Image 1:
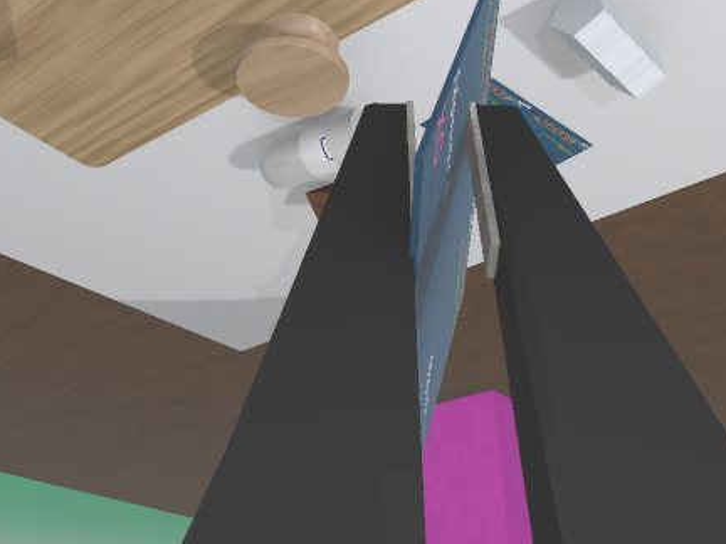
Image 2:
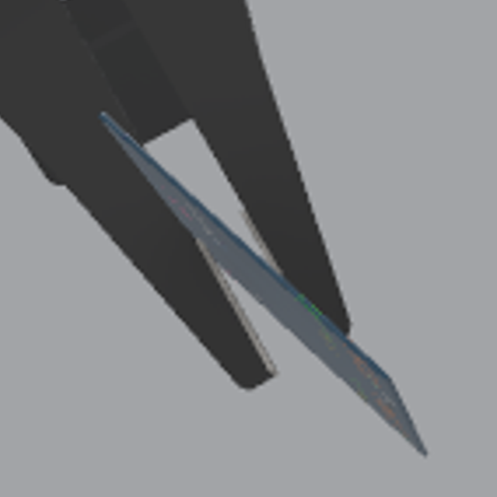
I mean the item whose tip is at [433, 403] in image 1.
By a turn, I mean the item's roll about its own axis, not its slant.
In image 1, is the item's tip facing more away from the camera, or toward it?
Away

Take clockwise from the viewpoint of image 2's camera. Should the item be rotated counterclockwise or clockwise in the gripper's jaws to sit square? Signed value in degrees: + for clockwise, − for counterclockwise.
17

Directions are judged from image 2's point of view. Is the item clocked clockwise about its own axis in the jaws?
No

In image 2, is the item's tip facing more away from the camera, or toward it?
Toward

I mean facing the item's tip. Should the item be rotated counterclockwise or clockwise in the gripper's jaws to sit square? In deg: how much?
Clockwise, 17°
